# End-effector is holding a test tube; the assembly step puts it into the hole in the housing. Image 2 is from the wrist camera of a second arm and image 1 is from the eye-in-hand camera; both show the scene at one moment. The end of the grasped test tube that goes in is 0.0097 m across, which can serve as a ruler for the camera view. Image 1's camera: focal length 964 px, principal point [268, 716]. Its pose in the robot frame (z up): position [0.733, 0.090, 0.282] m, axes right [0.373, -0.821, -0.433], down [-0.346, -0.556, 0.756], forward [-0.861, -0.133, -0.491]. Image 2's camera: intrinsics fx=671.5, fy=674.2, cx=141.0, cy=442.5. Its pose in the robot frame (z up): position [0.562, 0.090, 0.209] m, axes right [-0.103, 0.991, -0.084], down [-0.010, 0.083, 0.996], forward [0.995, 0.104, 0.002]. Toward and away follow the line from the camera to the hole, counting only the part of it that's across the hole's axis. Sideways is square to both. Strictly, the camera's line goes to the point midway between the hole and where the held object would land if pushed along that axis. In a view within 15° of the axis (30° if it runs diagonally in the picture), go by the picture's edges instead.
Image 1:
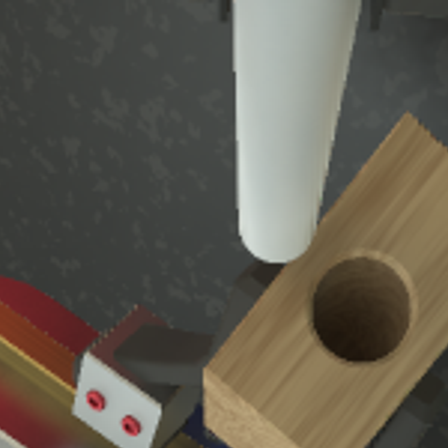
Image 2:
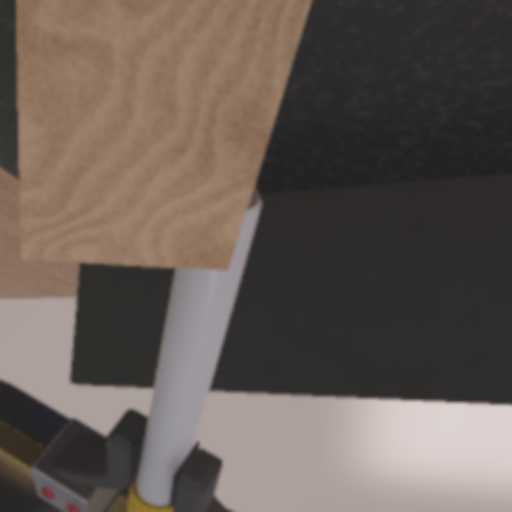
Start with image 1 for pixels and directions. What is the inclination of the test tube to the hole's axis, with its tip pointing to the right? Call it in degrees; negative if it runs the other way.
+2

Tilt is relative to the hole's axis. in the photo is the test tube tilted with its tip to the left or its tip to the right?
right

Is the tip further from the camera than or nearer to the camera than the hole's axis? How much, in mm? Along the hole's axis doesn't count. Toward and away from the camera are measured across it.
5 mm further
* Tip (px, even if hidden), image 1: [277, 224]
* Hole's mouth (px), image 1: [362, 308]
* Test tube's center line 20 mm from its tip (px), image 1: [283, 157]
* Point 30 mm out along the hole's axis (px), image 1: [408, 228]
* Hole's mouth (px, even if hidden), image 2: [119, 162]
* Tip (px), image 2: [226, 191]
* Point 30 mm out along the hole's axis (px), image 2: [99, 329]
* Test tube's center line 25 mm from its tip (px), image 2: [195, 327]
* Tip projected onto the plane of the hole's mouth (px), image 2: [232, 172]
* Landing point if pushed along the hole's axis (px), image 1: [275, 232]
